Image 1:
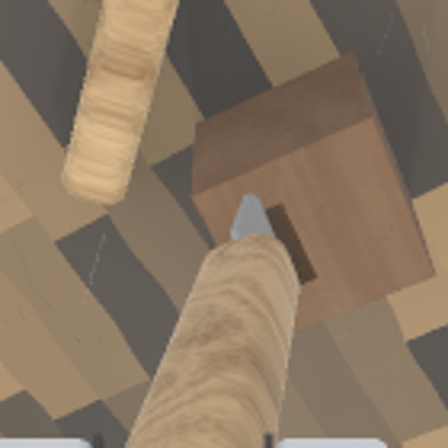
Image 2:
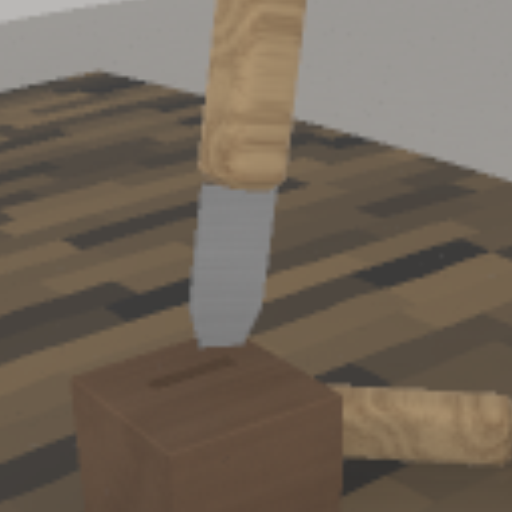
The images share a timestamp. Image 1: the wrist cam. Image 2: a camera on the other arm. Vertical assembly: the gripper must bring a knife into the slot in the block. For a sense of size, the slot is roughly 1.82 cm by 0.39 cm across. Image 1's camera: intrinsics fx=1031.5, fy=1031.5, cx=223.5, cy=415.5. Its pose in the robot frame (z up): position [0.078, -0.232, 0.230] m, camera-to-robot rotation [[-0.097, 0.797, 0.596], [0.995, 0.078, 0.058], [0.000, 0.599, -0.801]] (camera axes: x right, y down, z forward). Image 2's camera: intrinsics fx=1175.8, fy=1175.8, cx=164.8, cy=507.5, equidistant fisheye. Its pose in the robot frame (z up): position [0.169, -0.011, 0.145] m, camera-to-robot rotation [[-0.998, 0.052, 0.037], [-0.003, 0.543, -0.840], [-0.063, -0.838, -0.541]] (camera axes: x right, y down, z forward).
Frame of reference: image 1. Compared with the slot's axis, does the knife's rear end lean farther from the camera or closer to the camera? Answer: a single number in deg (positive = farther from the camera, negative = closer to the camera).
-11
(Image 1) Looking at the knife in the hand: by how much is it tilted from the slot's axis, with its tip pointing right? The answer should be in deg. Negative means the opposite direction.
+5
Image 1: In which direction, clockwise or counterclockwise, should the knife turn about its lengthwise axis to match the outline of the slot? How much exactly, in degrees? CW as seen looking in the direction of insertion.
counterclockwise, 2°
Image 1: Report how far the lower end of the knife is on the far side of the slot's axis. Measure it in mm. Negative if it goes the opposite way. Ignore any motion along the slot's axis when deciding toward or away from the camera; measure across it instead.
-6.9
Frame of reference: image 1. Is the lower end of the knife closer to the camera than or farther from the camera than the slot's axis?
closer
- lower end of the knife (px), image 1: [266, 221]
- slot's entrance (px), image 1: [291, 245]
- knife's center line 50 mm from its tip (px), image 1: [239, 316]
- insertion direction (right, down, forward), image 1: [0.00, -0.60, 0.80]
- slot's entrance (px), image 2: [191, 372]
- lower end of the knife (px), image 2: [221, 345]
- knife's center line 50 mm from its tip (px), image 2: [251, 85]
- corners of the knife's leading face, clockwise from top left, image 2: [198, 346], [241, 343], [242, 345], [200, 347]
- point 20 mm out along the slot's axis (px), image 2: [186, 274]
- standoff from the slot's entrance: 2.6 mm
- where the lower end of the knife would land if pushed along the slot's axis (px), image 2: [221, 358]
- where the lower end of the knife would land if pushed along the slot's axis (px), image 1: [266, 215]
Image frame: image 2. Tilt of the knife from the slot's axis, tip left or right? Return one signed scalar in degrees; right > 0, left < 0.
-9
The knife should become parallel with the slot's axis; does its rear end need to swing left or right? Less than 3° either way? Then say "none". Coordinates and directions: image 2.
left
